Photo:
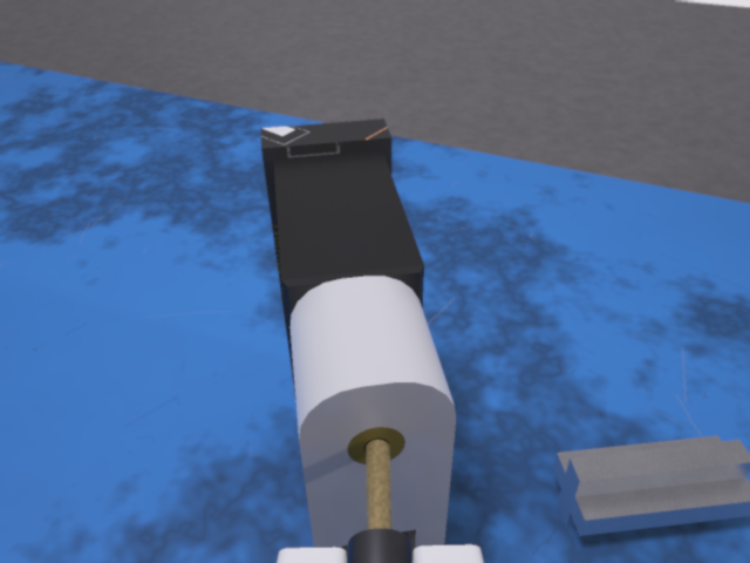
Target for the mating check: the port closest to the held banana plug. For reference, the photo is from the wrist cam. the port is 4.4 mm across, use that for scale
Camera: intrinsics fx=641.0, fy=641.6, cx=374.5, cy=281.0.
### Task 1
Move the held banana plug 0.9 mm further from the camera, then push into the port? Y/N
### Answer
No. Swing the held banana plug's back end 8 degrees to the right, pivoting on its leading end. Then make that move, and guide it straight in.
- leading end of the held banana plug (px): [377, 444]
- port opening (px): [376, 446]
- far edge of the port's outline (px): [377, 454]
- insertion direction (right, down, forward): [-0.15, -0.61, 0.78]
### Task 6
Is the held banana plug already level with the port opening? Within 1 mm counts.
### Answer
yes
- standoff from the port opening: 0.4 mm
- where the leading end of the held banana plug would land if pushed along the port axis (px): [377, 442]
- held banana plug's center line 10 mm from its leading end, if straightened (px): [387, 495]
